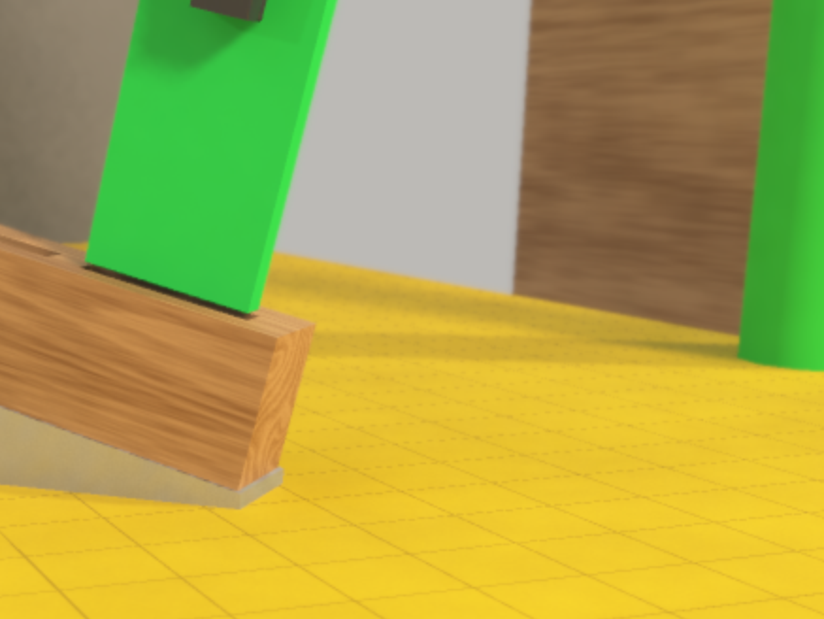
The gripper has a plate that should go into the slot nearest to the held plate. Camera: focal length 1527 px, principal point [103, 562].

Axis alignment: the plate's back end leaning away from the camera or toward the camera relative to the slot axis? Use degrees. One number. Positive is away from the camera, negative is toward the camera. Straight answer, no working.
0
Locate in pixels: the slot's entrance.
[167, 291]
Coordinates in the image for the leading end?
[170, 285]
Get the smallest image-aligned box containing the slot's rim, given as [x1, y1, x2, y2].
[78, 264, 259, 320]
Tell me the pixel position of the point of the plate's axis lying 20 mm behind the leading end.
[193, 187]
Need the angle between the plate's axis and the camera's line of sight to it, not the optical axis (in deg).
78
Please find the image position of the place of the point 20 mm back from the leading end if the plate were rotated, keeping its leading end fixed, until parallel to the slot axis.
[193, 187]
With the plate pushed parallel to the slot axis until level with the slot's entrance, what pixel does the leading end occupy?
[169, 291]
